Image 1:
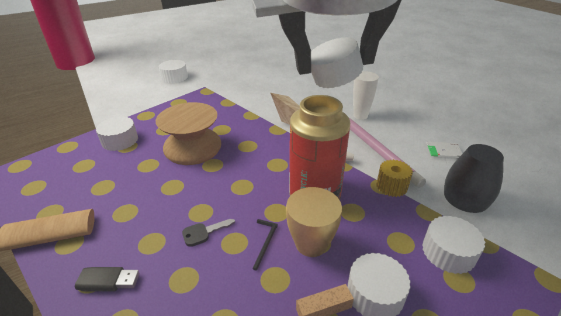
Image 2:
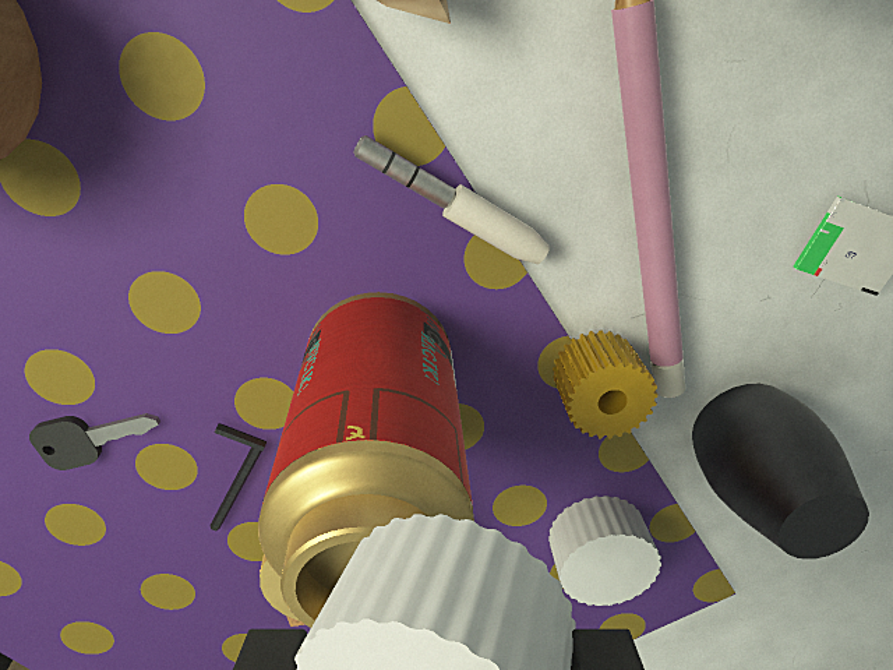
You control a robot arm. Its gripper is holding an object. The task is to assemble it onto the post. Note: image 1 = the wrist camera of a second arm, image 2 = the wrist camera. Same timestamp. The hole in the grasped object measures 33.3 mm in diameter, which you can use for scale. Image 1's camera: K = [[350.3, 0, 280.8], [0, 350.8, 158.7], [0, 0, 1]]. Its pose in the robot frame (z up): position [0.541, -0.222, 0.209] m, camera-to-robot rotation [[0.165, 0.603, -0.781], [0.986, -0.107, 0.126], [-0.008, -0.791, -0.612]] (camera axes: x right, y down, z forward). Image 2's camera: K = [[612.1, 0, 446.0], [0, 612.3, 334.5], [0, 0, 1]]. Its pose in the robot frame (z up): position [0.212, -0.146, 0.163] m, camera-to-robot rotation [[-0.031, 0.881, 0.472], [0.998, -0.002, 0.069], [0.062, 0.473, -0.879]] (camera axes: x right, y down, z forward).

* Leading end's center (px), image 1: [338, 73]
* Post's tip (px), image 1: [321, 104]
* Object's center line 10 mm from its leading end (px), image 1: [335, 62]
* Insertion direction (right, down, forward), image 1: [0.01, 0.79, 0.61]
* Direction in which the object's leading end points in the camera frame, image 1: [0.35, 0.71, 0.60]
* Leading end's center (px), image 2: [457, 605]
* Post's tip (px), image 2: [364, 589]
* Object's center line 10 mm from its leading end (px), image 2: [439, 659]
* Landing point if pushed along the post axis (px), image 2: [450, 530]
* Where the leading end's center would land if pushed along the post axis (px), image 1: [336, 93]
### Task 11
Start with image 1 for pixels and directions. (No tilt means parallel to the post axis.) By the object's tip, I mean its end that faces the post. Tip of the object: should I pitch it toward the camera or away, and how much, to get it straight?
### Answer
Toward, 5°
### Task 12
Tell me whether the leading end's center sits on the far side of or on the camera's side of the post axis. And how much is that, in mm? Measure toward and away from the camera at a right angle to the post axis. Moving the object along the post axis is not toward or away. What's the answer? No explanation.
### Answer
20.0 mm to the far side
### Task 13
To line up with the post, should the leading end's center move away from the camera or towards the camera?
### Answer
Towards
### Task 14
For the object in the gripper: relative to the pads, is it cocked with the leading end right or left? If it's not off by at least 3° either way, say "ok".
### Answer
Right
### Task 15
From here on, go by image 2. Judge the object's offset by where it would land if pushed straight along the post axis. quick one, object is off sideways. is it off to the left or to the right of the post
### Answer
to the right
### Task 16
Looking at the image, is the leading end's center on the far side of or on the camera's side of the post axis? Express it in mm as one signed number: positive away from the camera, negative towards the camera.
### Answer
-15.5
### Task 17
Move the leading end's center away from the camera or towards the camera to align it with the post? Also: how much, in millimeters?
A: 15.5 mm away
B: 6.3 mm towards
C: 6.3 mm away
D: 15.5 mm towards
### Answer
A
